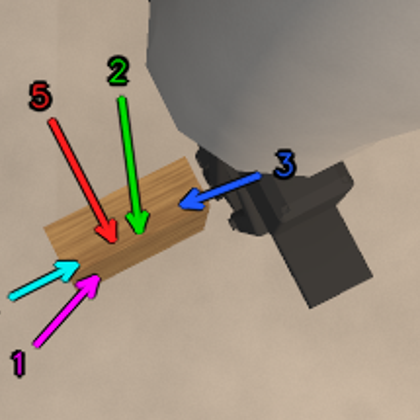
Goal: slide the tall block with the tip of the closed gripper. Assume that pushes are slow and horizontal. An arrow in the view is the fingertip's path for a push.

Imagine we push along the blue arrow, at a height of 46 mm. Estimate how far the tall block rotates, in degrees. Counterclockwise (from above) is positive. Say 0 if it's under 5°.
0
